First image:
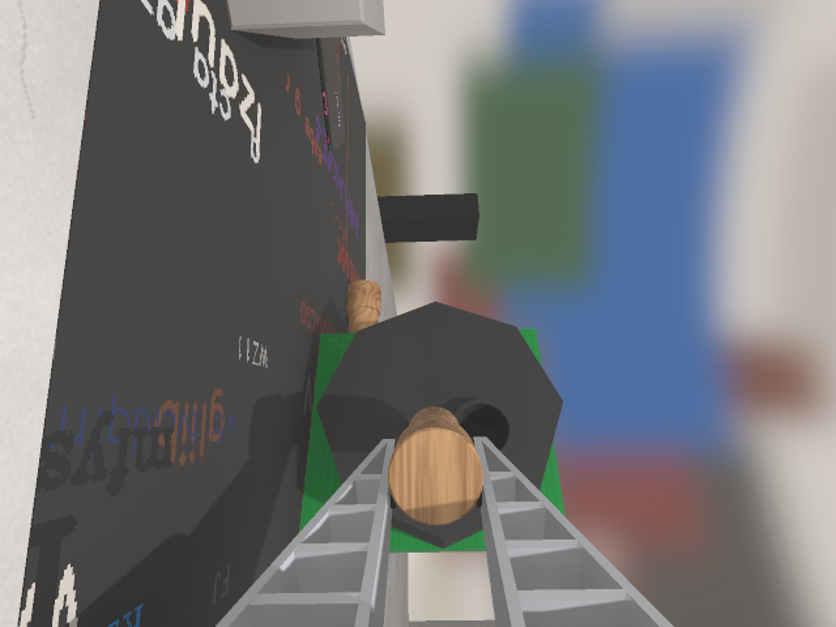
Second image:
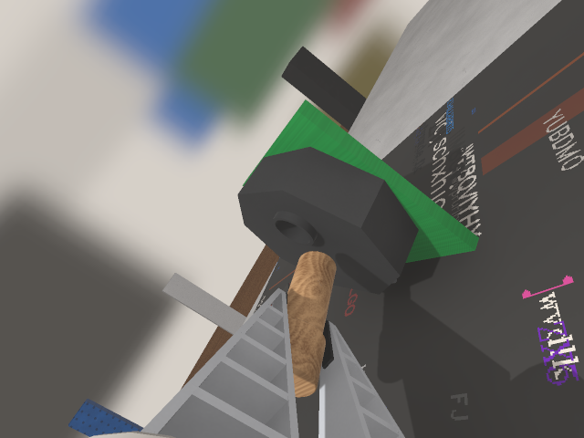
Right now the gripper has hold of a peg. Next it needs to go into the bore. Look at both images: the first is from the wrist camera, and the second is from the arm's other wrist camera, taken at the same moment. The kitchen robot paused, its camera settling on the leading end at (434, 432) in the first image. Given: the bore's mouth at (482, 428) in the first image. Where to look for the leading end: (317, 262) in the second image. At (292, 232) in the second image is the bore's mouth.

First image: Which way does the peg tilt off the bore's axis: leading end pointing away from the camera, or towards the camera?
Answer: Away
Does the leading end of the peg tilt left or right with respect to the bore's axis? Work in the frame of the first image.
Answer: Left
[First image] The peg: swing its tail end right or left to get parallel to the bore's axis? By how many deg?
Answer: 4 deg left
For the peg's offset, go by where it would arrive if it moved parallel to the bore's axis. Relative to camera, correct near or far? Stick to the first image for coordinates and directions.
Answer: Far
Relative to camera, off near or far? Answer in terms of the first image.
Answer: Near
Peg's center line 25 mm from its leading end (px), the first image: (434, 447)
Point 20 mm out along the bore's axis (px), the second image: (271, 267)
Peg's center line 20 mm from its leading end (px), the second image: (309, 295)
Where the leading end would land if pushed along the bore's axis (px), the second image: (323, 251)
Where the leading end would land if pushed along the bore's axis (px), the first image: (434, 438)
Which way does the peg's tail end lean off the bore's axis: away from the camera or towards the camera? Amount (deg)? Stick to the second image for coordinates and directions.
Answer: 27 deg towards
